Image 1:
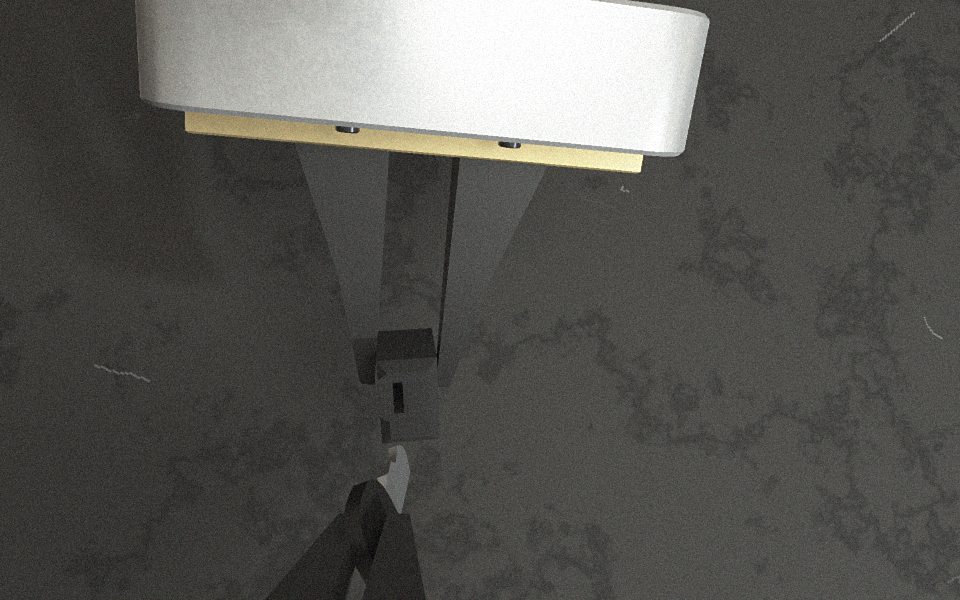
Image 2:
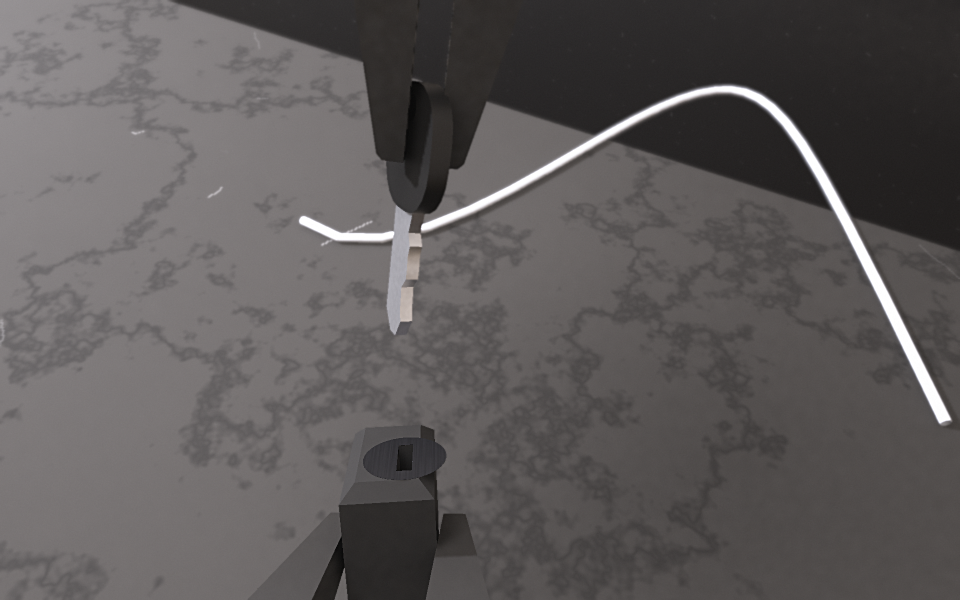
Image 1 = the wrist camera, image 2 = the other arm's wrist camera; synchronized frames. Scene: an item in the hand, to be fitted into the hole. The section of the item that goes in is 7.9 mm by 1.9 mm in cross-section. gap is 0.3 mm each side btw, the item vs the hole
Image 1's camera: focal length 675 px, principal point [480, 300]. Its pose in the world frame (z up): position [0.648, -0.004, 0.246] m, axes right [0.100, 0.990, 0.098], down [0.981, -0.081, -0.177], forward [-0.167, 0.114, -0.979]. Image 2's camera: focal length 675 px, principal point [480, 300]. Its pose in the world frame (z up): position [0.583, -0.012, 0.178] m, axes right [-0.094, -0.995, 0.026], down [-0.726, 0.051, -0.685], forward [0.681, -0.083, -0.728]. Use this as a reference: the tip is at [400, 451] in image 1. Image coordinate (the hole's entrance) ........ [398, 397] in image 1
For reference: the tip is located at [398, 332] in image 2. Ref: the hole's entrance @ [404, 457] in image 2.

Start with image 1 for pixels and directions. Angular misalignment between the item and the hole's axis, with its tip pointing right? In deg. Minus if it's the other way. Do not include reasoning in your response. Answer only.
9
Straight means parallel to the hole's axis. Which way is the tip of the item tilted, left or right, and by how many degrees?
Right, 9 degrees
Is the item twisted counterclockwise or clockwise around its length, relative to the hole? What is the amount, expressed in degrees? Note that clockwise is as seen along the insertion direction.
counterclockwise, 22 degrees
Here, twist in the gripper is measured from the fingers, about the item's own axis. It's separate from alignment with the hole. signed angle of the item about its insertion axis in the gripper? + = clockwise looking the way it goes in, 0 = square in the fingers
-22°
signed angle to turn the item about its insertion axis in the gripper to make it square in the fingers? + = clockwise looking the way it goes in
+22°
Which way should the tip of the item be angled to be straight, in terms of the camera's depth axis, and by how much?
Toward the camera, 3°
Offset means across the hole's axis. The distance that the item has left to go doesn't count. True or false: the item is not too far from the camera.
False
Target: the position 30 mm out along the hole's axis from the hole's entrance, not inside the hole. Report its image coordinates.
[401, 468]
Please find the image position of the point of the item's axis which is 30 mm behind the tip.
[377, 540]
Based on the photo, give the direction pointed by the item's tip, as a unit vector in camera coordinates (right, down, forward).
[0.02, -0.30, 0.95]
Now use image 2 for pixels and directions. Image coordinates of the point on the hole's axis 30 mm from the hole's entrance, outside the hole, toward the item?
[393, 283]
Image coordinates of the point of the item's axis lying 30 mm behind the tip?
[417, 141]
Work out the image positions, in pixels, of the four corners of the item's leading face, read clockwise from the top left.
[390, 329], [401, 329], [406, 334], [394, 335]
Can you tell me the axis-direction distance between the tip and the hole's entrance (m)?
0.022 m
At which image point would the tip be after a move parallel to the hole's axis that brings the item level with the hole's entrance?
[406, 453]
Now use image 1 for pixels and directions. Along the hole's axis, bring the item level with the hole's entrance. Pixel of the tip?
[398, 402]
